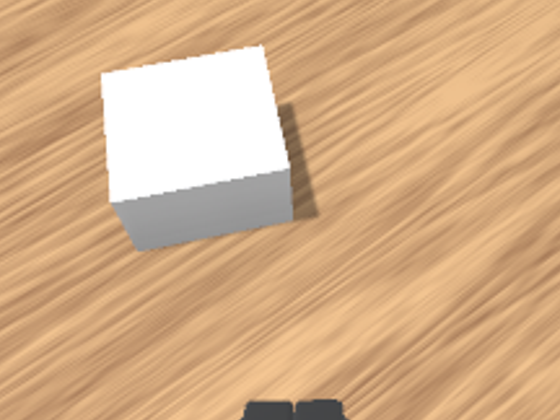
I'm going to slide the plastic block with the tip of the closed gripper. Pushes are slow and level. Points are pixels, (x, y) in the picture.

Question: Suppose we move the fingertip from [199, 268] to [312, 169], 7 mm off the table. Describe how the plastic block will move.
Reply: It slides, and turns counterclockwise by about 25° (seen from above).
